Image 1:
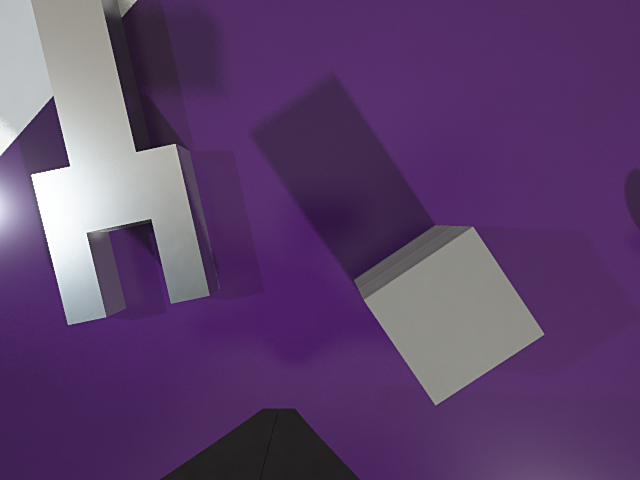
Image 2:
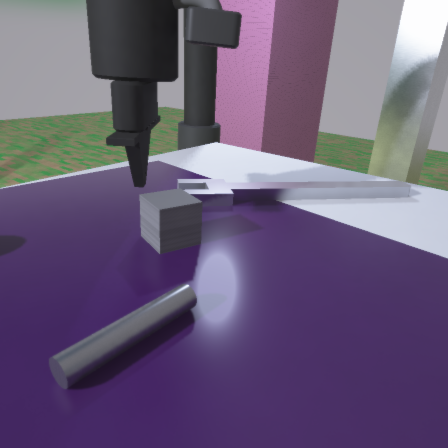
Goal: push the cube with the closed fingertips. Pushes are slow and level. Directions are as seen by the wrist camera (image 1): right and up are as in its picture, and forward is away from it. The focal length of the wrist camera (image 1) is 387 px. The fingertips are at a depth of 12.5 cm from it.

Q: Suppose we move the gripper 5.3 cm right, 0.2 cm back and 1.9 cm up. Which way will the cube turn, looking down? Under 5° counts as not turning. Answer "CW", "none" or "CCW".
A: CCW

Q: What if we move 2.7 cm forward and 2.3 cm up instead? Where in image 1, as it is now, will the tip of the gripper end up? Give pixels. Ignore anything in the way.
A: [286, 330]

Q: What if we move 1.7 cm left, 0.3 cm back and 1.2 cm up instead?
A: [225, 386]

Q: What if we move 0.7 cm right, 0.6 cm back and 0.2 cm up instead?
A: [298, 423]

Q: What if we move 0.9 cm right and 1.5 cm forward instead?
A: [308, 402]

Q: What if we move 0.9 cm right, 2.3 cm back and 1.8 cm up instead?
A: [305, 393]

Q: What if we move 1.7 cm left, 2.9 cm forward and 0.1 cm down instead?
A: [244, 389]
